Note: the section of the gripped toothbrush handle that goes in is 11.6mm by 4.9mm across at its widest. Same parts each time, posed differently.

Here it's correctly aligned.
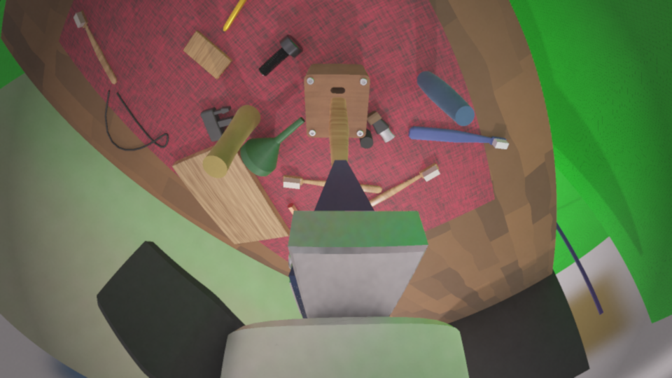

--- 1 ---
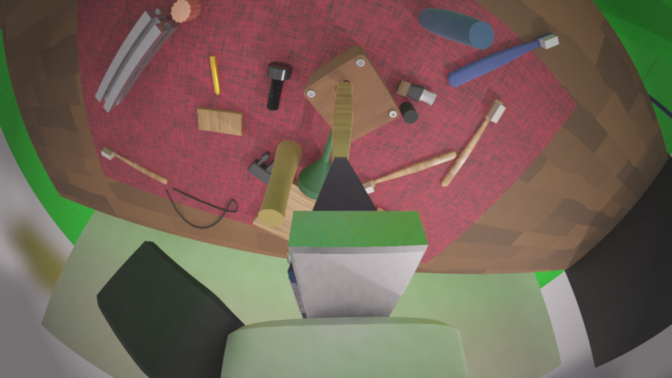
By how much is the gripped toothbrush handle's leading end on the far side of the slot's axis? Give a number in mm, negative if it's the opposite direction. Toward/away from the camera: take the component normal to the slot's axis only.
-2.6
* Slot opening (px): (342, 86)
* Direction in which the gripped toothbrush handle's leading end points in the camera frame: [0.04, -0.74, 0.67]

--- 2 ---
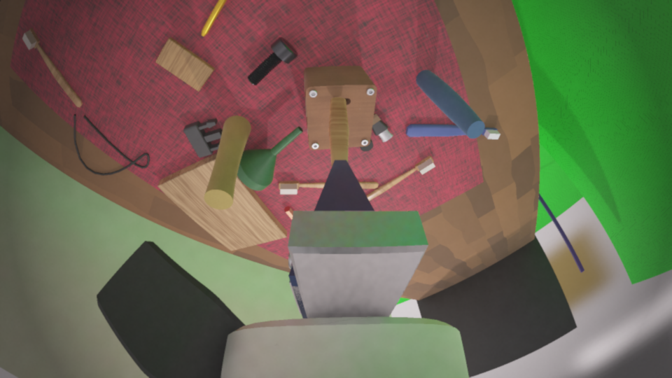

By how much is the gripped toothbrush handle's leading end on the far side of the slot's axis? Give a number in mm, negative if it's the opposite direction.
-4.6
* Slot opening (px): (342, 101)
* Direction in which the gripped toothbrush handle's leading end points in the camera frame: [-0.01, -0.66, 0.75]

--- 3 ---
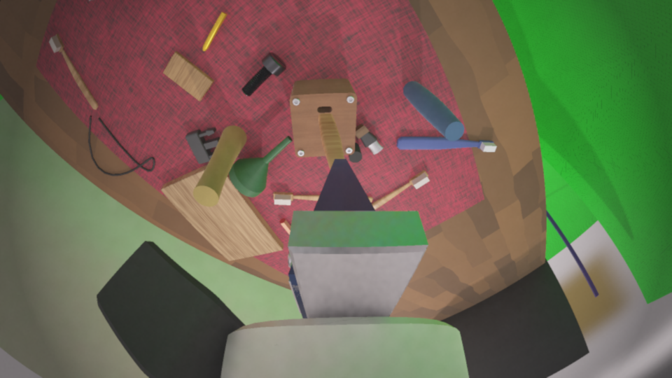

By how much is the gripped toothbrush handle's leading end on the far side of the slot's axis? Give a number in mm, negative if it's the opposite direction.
-0.2
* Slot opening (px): (324, 109)
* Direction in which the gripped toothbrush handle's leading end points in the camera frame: [-0.12, -0.57, 0.81]

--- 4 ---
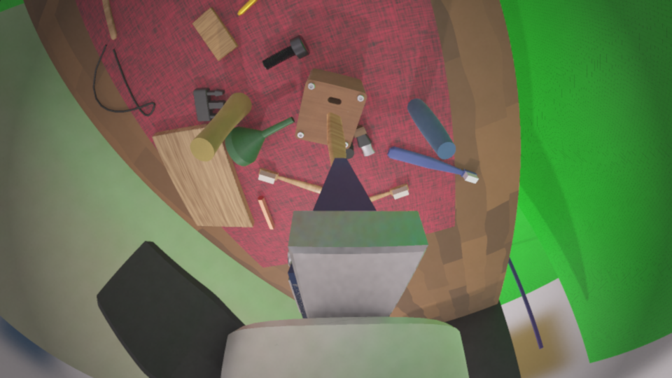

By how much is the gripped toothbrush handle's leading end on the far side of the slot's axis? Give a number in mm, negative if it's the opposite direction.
2.2
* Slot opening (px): (334, 100)
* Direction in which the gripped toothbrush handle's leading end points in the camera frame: [-0.05, -0.58, 0.82]

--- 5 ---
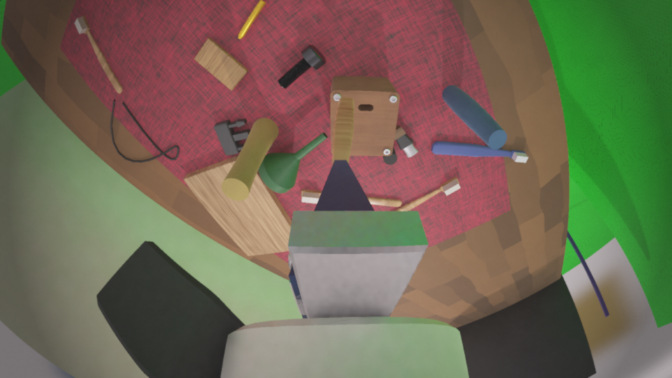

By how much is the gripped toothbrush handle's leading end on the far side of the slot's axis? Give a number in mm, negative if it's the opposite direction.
-11.5
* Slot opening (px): (365, 107)
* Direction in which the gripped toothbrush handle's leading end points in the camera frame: [0.06, -0.66, 0.75]

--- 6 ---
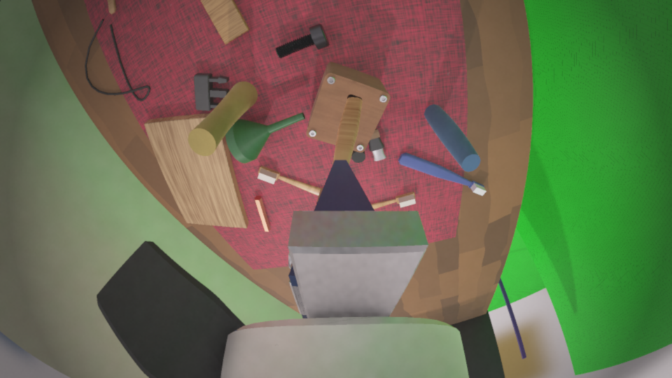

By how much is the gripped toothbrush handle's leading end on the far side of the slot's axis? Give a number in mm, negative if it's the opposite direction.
-3.1
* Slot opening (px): (354, 99)
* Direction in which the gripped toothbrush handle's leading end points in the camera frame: [0.13, -0.66, 0.74]
